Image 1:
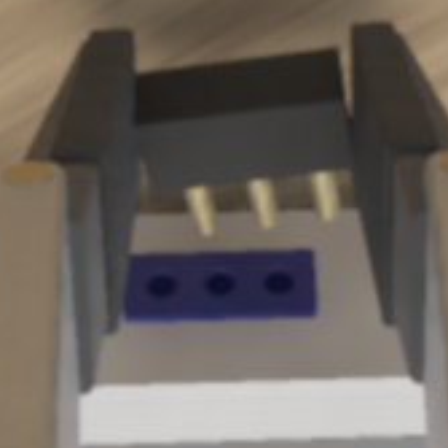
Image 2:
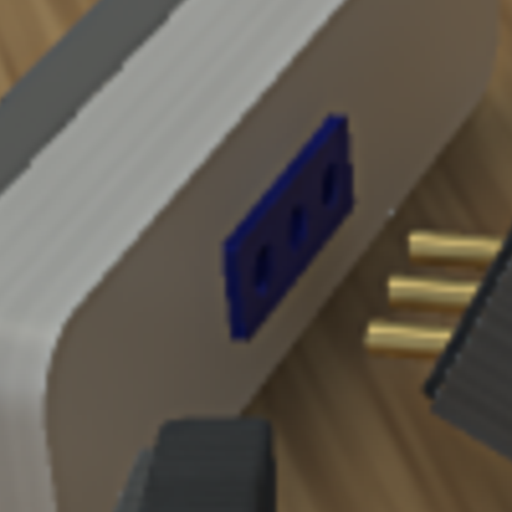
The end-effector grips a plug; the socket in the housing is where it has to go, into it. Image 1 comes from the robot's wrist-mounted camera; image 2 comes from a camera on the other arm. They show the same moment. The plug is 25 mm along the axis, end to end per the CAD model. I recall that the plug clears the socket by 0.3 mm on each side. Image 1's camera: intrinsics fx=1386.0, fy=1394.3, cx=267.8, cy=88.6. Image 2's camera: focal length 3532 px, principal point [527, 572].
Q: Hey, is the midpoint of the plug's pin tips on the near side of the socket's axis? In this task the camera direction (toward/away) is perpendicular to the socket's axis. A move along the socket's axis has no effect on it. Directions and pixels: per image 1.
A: no

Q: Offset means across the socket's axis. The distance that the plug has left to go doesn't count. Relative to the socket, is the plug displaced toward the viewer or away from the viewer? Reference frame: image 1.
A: Away from the viewer

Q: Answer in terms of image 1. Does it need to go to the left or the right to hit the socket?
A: left

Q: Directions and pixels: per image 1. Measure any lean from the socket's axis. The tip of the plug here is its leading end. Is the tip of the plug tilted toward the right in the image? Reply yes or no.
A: yes

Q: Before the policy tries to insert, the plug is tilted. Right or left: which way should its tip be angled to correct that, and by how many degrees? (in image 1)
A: Left, 8 degrees
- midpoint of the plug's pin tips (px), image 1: [267, 218]
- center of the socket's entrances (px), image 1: [220, 281]
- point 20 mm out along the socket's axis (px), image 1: [215, 187]
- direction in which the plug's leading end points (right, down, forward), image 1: [0.15, 0.69, 0.71]
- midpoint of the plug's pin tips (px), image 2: [392, 291]
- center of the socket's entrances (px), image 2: [298, 226]
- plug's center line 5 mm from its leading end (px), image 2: [445, 296]
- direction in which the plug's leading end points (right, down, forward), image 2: [-0.98, -0.10, 0.18]
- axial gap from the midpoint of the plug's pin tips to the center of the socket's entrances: 12.0 mm
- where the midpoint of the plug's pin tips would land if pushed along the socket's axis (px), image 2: [271, 272]
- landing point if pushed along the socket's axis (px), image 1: [267, 272]

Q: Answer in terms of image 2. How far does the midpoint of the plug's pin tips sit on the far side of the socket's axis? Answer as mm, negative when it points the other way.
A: -4.8

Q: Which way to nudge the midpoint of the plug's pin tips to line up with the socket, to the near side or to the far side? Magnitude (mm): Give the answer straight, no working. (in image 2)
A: far side, 4.8 mm
